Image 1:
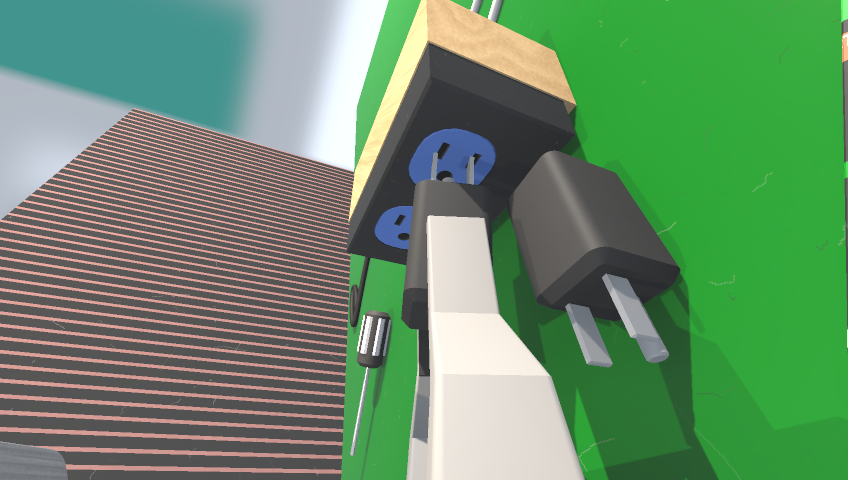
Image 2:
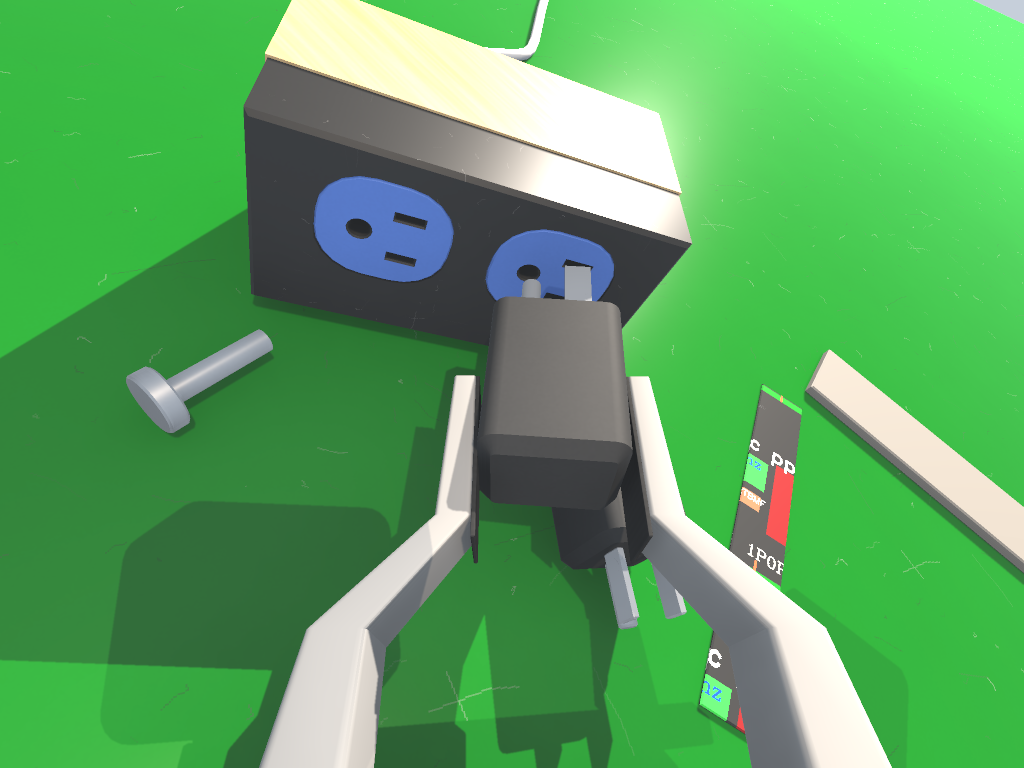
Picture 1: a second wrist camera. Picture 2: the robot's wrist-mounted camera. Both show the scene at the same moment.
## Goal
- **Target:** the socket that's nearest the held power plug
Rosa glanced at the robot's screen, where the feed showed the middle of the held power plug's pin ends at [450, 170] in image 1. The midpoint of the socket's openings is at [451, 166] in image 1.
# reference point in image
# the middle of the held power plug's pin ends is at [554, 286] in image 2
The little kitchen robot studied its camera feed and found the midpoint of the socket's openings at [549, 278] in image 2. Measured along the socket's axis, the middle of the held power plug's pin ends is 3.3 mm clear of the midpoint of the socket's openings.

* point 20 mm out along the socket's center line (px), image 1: [454, 206]
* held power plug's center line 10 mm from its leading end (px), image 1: [449, 191]
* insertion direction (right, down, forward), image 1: [-0.01, -0.82, 0.57]
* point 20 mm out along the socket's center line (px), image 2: [553, 338]
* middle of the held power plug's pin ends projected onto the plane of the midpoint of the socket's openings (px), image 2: [554, 276]
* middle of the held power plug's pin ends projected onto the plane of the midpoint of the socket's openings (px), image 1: [450, 163]
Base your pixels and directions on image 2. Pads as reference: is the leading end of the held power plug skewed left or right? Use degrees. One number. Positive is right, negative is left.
+4
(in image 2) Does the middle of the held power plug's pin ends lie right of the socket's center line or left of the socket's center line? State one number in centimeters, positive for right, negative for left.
+0.1
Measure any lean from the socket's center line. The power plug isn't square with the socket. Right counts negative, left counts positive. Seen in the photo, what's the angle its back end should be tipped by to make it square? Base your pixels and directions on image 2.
-3°
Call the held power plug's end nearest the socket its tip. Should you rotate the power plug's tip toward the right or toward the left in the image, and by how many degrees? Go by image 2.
Toward the left, 3°
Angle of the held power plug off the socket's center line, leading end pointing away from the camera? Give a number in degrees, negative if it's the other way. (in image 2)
+5
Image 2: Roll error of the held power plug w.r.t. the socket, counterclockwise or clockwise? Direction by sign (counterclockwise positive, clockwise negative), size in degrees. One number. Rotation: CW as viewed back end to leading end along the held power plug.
+19
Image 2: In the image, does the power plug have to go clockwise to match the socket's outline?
Yes.
